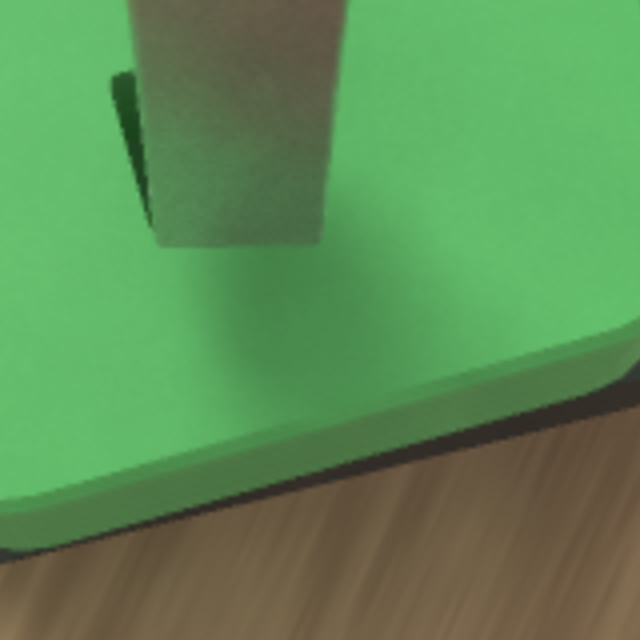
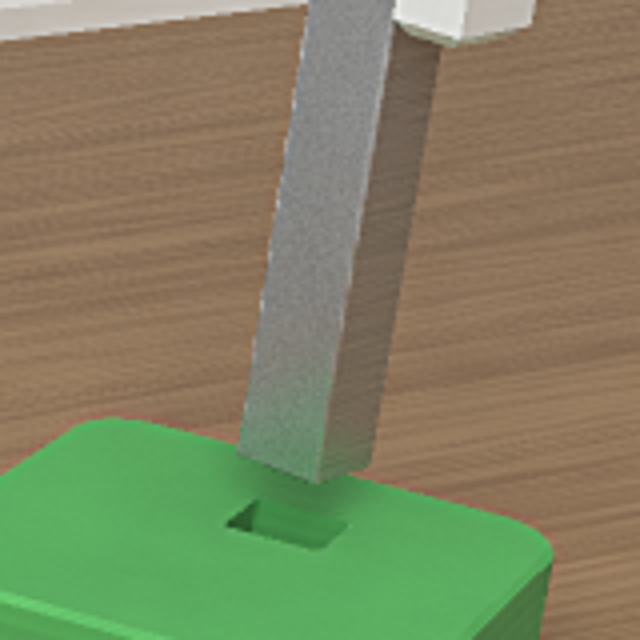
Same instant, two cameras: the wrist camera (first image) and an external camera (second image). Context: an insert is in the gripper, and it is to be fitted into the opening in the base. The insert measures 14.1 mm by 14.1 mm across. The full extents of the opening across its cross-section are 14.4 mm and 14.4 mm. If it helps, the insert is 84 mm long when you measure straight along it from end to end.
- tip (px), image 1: [237, 163]
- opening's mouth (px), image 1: [208, 133]
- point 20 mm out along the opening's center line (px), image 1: [204, 46]
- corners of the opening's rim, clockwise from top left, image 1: [106, 76], [265, 31], [310, 189], [151, 235]
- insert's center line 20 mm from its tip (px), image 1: [237, 76]
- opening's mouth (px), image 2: [288, 524]
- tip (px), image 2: [303, 460]
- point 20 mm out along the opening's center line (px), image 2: [310, 389]
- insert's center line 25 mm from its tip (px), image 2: [331, 292]
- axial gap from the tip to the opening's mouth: 0.008 m
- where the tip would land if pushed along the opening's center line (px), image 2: [295, 511]
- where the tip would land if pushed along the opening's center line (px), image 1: [237, 192]

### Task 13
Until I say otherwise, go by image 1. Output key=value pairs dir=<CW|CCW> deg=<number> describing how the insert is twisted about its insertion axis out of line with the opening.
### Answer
dir=CW deg=15

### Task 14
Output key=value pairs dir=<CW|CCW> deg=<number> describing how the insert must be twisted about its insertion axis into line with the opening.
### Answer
dir=CCW deg=15

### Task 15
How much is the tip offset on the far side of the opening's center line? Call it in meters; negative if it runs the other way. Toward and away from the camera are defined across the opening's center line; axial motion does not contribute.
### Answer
-0.005

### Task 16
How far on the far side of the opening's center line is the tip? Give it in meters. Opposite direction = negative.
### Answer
-0.005

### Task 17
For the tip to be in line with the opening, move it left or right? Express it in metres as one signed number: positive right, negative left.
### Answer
-0.002

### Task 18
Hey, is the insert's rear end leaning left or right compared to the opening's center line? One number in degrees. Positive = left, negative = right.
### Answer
0

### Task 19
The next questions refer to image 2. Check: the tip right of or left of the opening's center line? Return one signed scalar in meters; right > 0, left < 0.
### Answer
0.001

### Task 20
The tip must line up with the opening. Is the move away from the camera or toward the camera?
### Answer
toward

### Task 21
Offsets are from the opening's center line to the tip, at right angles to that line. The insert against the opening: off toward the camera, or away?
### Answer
away
